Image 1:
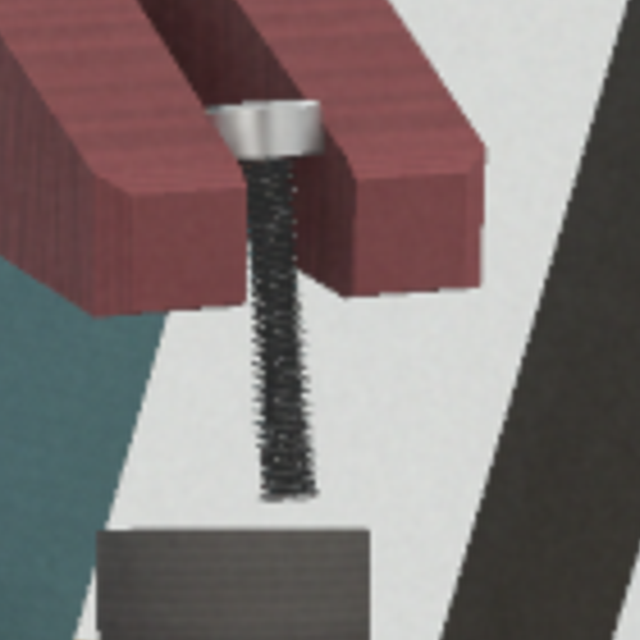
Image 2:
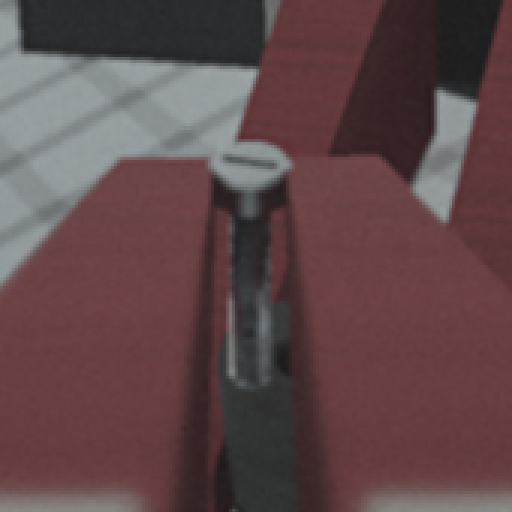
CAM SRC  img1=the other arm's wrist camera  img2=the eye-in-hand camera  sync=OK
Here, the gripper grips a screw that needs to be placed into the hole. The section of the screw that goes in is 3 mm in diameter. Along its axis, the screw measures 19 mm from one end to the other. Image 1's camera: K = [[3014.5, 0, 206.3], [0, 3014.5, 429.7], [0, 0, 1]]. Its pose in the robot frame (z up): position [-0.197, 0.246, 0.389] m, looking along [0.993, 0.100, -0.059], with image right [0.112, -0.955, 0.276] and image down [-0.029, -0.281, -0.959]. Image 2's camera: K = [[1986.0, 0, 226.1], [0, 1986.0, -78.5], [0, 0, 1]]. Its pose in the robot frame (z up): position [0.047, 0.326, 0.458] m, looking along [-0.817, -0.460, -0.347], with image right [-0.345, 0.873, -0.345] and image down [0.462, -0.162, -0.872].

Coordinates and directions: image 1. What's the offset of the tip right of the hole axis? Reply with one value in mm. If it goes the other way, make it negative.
2.7

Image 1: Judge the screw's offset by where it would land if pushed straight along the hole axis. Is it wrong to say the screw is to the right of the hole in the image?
No

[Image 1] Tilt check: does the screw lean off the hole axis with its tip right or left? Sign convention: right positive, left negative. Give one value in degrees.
3

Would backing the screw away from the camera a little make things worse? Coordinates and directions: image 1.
Yes

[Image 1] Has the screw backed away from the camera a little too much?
Yes
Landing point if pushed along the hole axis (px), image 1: (290, 527)
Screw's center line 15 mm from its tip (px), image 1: (267, 180)
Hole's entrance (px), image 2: (300, 356)
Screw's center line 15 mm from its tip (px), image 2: (250, 204)

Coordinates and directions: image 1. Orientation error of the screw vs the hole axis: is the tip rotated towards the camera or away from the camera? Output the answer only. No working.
Away

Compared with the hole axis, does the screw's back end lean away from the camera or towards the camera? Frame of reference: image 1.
Towards
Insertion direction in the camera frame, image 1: [0.01, 1.00, -0.02]
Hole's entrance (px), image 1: (232, 528)
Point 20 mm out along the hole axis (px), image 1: (227, 93)
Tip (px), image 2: (251, 375)
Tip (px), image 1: (289, 498)
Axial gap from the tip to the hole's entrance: 1.3 mm
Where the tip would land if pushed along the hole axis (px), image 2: (252, 389)
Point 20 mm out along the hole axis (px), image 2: (279, 140)
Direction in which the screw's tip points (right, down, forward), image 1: [0.07, 1.00, 0.06]
